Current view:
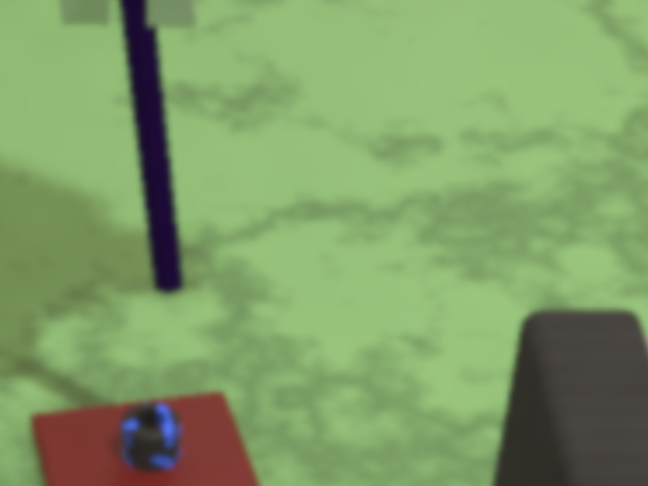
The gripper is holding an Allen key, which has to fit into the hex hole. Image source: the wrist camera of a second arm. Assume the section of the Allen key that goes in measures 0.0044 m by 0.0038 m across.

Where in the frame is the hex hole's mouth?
x=150, y=418
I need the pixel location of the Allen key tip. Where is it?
x=169, y=286
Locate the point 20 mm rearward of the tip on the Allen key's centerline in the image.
x=153, y=151
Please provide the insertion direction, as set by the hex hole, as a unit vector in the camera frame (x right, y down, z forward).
[-0.05, 0.74, 0.67]
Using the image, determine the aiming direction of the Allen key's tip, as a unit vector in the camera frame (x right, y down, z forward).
[0.03, 0.72, 0.69]
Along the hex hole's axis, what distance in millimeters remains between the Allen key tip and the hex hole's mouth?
19.7 mm
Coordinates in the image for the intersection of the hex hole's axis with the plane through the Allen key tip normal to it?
x=148, y=299
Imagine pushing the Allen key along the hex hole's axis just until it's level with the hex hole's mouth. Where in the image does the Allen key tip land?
x=170, y=405
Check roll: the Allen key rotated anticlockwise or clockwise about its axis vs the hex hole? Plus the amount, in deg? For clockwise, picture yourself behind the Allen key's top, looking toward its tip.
Can't tell exactly from this view: probably between 34° clockwise and 8° anticlockwise. I'd look again from closer, or from another side.
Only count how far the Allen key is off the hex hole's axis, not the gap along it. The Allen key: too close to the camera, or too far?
Too far
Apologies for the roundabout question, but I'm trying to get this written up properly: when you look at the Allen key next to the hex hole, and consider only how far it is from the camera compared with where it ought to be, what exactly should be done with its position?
Move it closer to the camera
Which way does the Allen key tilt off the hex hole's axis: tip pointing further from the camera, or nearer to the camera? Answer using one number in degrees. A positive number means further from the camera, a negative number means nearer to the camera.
1
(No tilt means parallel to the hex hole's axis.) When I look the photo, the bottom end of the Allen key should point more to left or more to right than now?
left
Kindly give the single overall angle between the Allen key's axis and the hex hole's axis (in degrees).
5°
